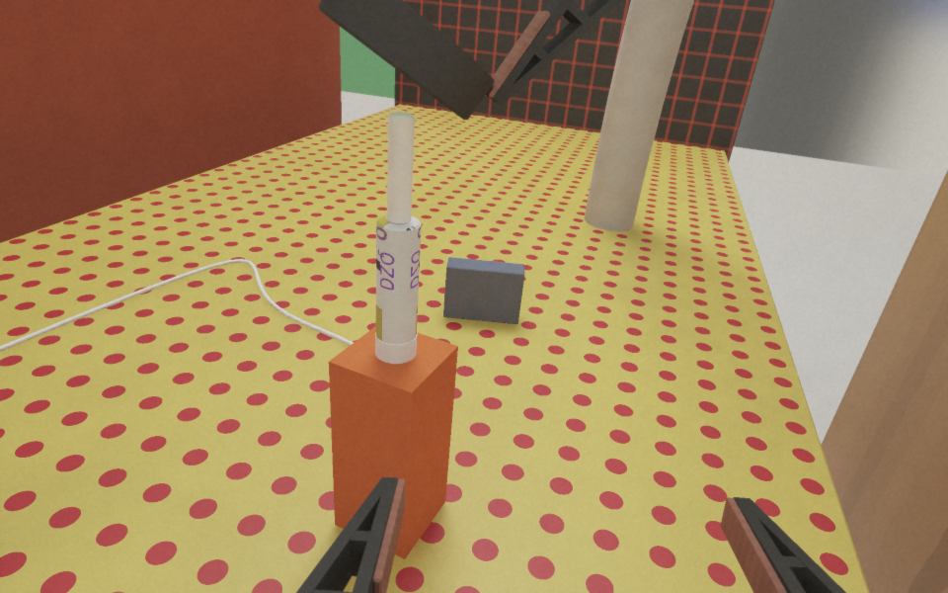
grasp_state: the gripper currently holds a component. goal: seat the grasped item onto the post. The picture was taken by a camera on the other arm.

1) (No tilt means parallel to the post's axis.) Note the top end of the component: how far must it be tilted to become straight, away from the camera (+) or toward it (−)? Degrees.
-7°
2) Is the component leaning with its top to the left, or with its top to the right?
Top to the right
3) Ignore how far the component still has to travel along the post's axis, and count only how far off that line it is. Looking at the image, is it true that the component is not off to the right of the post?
Yes
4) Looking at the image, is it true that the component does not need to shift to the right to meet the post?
No
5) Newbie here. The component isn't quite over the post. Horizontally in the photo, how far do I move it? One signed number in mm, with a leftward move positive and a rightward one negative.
-2.1 mm
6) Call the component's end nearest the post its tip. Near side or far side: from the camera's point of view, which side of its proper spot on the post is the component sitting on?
Near side
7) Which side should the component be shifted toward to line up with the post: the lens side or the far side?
the far side
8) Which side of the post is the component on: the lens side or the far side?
the lens side
